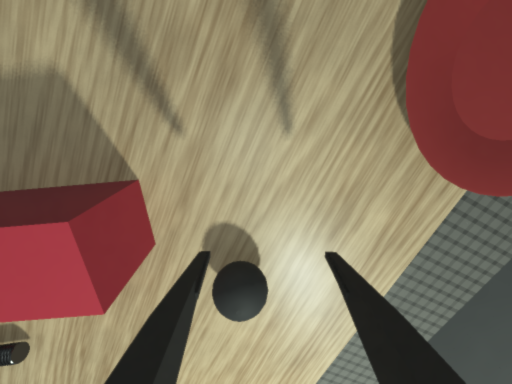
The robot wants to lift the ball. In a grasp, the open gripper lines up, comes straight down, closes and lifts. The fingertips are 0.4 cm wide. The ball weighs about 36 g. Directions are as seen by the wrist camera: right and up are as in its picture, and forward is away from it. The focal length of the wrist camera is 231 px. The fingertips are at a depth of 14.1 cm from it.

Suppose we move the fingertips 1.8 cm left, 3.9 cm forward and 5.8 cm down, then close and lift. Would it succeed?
No

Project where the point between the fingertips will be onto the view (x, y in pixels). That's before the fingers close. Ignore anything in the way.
(242, 314)

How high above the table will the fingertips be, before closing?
4.8 cm

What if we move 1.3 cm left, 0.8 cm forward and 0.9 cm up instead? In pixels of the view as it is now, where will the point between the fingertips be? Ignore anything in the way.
(246, 236)

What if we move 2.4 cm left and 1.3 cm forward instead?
(231, 248)

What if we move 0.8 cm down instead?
(268, 267)

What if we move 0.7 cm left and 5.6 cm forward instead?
(255, 236)

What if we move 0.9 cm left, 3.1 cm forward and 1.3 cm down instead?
(253, 259)

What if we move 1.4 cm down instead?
(267, 276)

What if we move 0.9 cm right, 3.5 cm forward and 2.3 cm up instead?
(277, 210)
